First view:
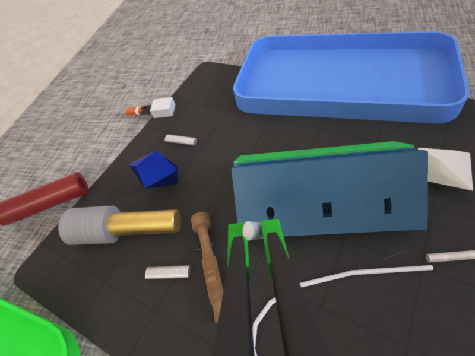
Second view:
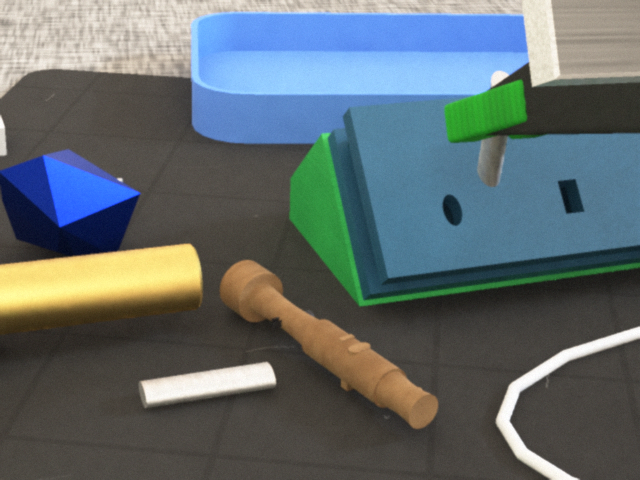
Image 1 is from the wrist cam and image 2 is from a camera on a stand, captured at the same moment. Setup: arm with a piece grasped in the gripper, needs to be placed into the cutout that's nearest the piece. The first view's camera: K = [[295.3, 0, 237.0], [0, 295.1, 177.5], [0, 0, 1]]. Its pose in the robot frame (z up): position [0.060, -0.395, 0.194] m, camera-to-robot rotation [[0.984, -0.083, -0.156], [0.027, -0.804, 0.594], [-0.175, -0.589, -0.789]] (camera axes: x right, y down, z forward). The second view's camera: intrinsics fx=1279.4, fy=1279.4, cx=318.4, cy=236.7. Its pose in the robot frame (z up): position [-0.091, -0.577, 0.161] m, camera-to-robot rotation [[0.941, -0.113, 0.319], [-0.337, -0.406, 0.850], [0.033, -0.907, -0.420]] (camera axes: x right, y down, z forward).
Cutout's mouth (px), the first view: (270, 213)
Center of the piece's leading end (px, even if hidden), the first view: (265, 230)
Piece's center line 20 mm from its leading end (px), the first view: (255, 230)
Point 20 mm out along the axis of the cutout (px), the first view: (269, 224)
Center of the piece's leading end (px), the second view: (488, 173)
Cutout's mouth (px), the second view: (452, 210)
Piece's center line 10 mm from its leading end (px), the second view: (493, 146)
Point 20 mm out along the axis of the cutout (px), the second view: (481, 183)
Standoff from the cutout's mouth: 28.3 mm
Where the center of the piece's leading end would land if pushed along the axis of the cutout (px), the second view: (446, 212)
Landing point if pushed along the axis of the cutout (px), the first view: (267, 214)
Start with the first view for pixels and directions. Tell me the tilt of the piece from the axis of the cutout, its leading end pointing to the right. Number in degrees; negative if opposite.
14
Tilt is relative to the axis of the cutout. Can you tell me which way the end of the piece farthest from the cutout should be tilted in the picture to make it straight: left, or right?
Right
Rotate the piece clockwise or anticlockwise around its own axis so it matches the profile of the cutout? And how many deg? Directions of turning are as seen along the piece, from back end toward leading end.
2° anticlockwise
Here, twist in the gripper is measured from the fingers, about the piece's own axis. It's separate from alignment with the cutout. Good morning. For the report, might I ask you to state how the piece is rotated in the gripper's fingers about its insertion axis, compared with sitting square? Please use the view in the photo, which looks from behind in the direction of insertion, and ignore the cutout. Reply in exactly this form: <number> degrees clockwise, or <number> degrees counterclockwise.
8 degrees clockwise
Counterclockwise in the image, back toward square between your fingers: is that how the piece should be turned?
Yes
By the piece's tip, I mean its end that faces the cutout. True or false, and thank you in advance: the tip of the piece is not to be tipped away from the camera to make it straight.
True
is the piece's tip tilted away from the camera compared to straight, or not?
yes
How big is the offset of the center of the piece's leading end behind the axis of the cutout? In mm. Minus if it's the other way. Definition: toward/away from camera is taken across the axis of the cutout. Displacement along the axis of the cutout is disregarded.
0.8
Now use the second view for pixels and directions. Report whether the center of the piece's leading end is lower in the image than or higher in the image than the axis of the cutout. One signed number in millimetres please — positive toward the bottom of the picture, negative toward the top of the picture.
0.8
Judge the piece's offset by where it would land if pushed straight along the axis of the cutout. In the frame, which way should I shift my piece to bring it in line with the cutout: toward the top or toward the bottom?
top
